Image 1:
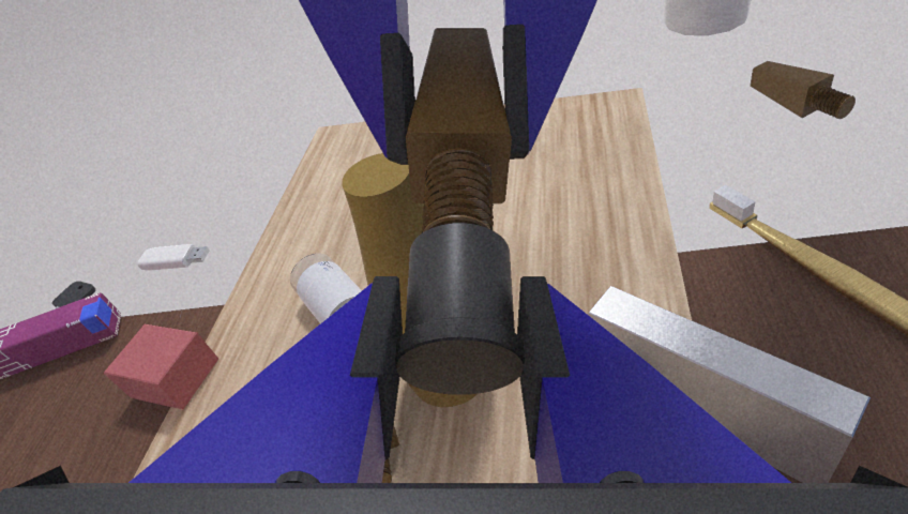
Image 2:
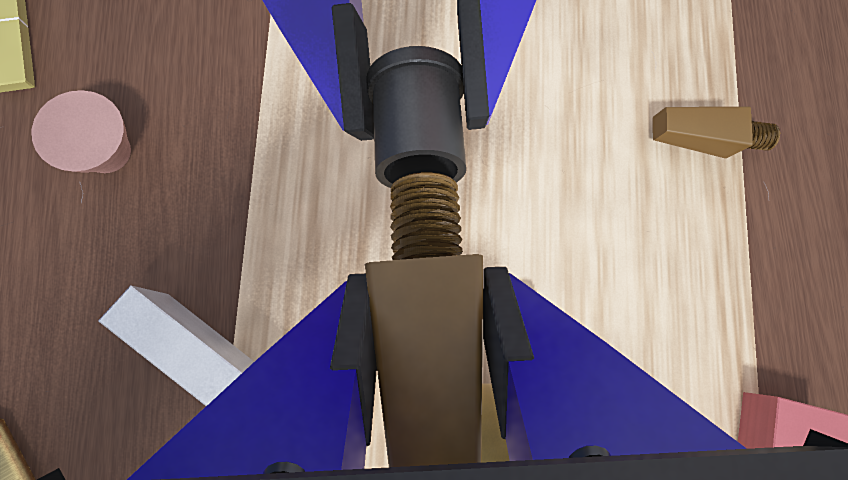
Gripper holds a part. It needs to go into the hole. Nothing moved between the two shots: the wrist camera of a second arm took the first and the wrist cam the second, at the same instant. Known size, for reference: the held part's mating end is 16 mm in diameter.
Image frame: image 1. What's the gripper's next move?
It's lined up and straight, so push it straight in.
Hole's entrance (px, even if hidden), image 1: (459, 254)
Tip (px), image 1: (457, 241)
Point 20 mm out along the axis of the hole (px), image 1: (459, 185)
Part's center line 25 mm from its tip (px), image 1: (458, 159)
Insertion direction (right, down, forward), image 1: [0.00, 0.81, -0.59]
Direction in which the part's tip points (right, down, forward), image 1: [-0.01, 0.81, -0.59]
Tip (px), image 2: (423, 187)
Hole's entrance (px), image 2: (420, 172)
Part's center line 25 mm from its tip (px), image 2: (429, 292)
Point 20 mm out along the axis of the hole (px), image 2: (425, 254)
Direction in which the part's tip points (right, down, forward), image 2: [-0.05, -0.94, 0.35]
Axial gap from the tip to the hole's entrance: 3.7 mm
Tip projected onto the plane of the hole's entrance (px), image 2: (423, 172)
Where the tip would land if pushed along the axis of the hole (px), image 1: (457, 255)
